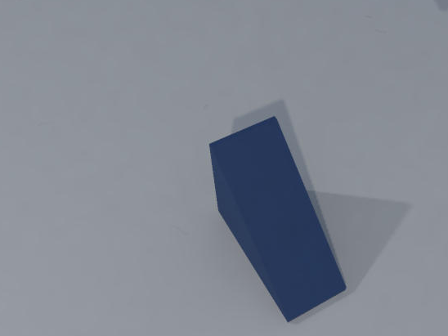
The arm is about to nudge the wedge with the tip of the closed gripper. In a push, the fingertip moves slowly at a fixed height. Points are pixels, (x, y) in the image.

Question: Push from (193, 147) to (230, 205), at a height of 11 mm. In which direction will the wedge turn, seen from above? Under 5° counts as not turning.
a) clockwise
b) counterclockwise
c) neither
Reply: b
